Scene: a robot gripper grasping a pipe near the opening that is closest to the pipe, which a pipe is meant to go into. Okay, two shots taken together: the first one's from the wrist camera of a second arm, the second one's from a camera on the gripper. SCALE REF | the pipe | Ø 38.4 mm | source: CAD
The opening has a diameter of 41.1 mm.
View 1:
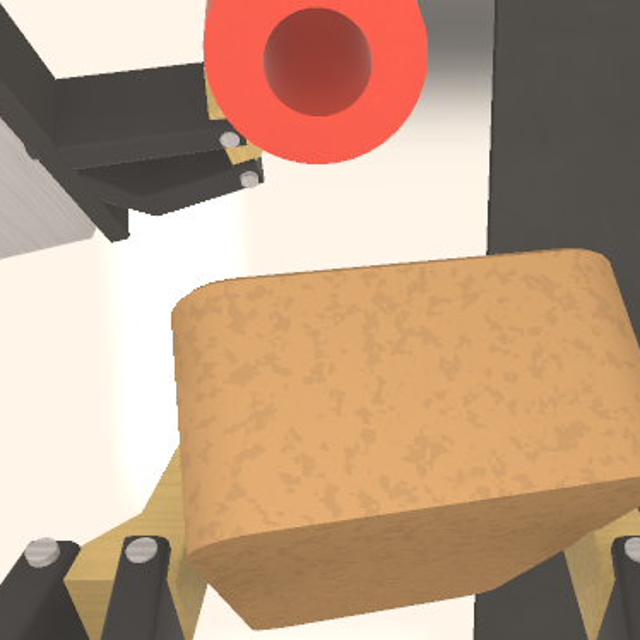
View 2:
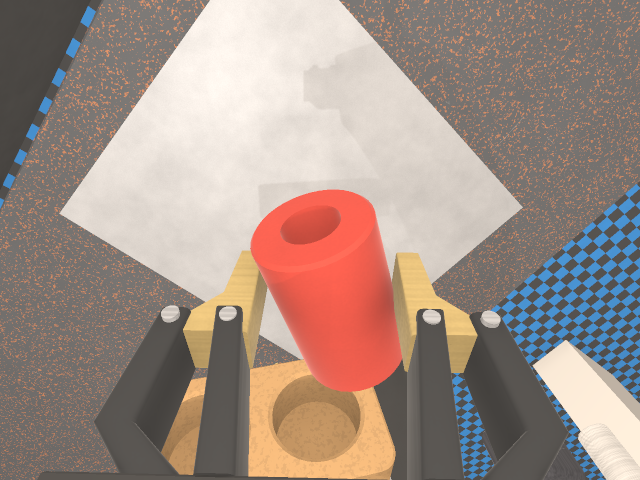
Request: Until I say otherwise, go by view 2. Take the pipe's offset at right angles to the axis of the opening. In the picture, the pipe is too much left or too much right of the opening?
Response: Too much right
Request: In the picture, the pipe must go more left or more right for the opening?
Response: More left
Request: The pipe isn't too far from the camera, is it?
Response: No, it isn't.
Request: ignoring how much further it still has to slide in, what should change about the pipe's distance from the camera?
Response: make it farther
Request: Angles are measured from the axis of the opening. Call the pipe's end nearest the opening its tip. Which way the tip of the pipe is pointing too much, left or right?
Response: It points too much to the right.
